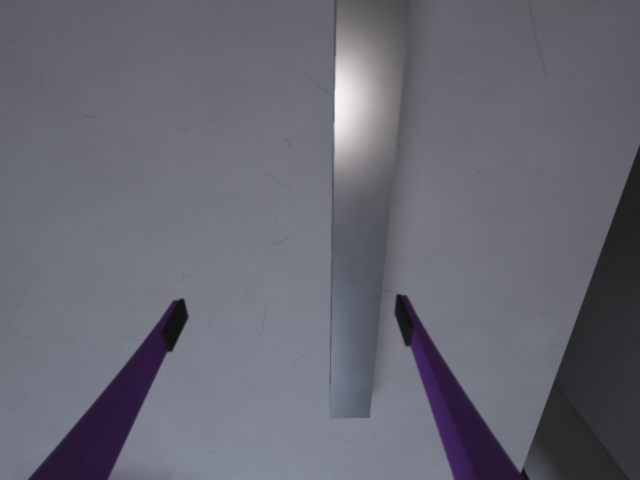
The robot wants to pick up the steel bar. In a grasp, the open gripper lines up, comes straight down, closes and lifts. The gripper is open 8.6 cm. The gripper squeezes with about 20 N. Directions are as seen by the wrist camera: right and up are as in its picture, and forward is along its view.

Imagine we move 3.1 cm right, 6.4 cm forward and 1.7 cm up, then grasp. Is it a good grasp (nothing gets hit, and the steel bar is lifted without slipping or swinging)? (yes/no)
yes
